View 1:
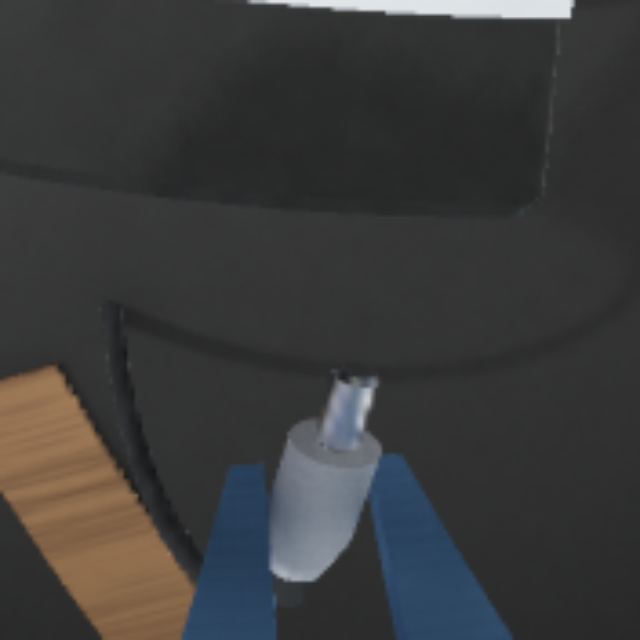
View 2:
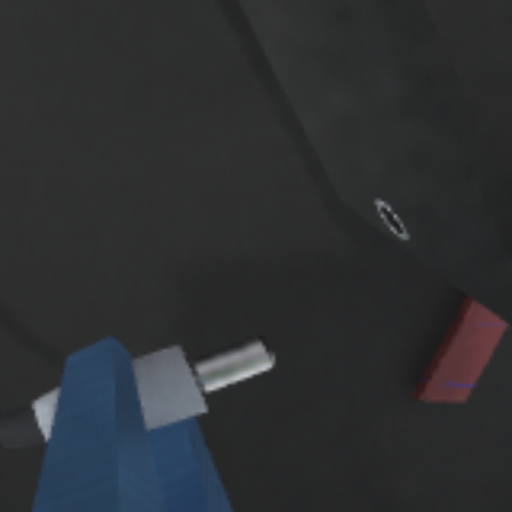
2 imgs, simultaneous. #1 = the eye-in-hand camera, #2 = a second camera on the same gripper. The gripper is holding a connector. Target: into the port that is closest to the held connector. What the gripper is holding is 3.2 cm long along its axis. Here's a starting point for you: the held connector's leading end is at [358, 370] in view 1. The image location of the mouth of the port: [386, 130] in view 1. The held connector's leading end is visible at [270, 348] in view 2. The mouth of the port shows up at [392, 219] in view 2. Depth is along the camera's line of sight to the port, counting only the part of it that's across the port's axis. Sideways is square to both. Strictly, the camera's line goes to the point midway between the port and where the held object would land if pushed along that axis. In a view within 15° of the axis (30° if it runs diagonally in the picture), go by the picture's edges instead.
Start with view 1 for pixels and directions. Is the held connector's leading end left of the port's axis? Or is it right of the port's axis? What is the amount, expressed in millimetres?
Left, 0.3 mm
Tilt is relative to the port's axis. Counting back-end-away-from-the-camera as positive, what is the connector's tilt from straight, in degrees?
5 degrees
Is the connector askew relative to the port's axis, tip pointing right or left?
Right
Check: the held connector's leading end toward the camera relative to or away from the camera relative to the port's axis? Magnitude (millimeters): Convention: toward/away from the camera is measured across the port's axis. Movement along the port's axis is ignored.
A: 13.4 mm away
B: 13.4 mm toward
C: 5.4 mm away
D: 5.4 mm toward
B
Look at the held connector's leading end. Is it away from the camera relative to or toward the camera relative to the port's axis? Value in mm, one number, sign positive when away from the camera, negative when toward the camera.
-13.4
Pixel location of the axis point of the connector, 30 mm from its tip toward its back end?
[298, 552]
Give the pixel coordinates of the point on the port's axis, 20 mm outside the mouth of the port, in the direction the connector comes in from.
[371, 278]
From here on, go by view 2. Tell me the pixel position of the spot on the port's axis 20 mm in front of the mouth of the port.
[282, 290]
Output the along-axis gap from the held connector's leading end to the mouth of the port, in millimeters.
27.1 mm
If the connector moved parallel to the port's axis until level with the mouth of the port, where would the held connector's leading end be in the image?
[432, 242]
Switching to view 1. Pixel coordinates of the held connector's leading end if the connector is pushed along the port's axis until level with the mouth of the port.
[381, 154]
